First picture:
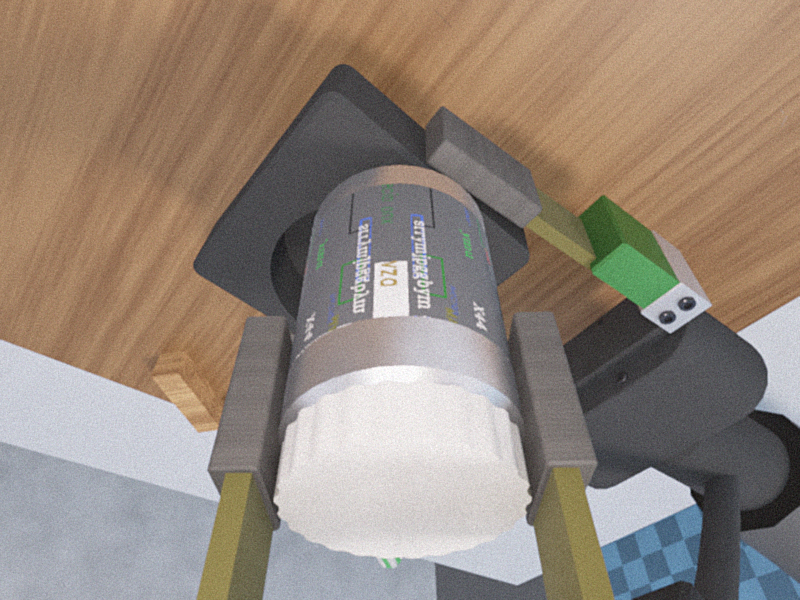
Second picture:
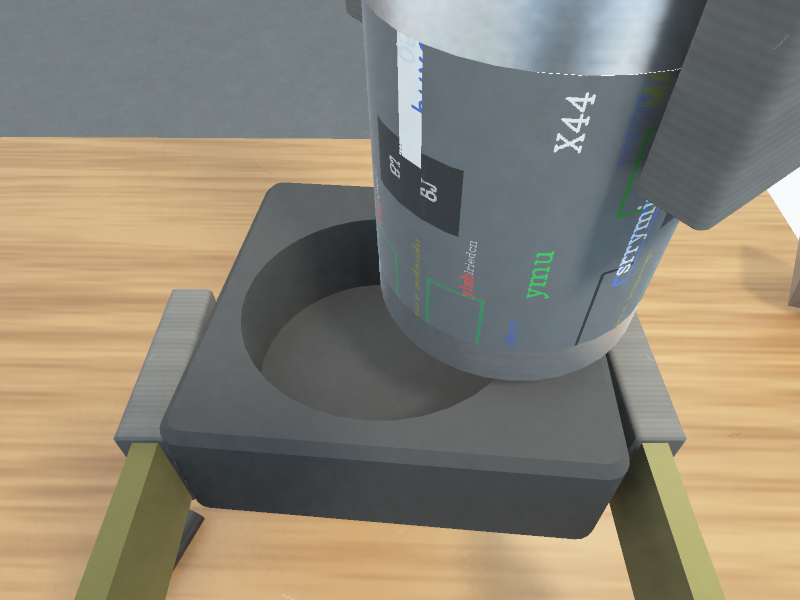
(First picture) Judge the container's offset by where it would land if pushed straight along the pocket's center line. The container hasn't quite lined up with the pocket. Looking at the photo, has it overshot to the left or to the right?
It has overshot to the right.

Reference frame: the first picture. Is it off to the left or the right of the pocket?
right

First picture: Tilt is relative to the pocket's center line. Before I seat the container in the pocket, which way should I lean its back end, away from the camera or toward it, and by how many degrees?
Toward the camera, by 4 degrees.

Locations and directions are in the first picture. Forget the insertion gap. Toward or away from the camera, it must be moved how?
Away from the camera

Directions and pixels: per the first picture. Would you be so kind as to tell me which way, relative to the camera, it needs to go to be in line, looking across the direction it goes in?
Away from the camera

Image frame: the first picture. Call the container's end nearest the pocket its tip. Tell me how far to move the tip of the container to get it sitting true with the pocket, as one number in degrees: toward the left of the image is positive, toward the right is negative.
-4°

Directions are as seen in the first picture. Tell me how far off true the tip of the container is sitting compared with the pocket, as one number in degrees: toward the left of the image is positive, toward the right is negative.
4°

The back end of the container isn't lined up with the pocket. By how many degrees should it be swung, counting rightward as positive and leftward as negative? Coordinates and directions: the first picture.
-4°
